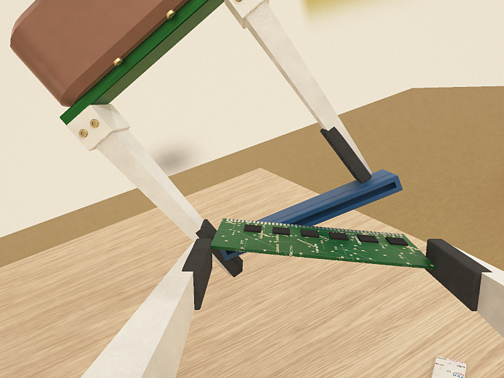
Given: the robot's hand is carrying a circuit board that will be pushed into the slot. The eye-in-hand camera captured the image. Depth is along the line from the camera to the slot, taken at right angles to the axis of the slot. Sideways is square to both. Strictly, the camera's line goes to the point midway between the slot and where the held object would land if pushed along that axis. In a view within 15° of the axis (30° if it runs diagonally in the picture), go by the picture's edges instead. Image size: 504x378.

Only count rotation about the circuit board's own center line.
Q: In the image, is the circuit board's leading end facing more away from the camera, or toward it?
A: away

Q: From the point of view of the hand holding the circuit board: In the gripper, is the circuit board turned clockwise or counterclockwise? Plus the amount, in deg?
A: 4° clockwise
